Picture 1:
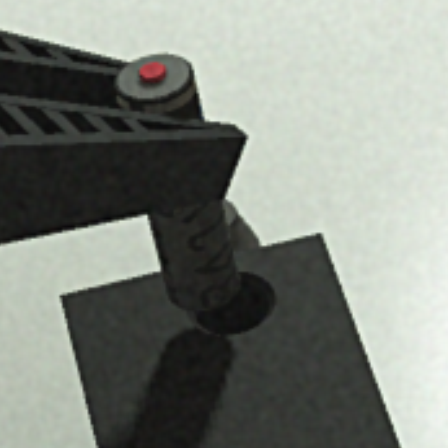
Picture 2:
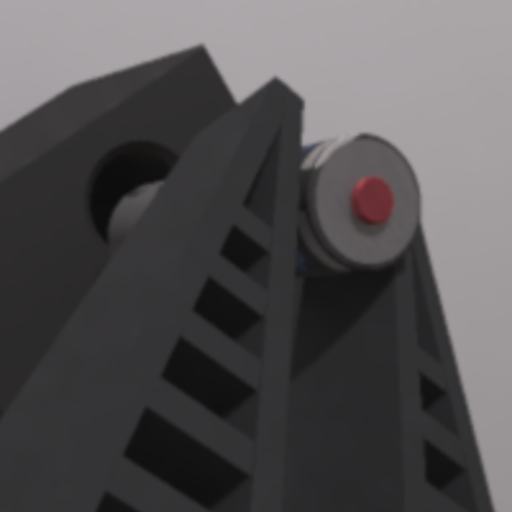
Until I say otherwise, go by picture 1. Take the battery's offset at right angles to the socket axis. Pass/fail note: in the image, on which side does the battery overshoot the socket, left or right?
Left

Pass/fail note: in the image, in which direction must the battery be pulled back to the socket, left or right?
Right

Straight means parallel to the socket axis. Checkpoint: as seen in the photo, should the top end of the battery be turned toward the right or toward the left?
right

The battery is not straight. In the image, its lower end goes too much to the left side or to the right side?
right

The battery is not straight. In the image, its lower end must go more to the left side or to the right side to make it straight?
left

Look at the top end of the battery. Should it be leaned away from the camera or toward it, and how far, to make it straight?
Toward the camera, 3.1 degrees

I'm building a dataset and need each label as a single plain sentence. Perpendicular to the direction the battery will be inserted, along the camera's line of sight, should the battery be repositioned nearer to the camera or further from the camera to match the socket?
It should be repositioned further from the camera.
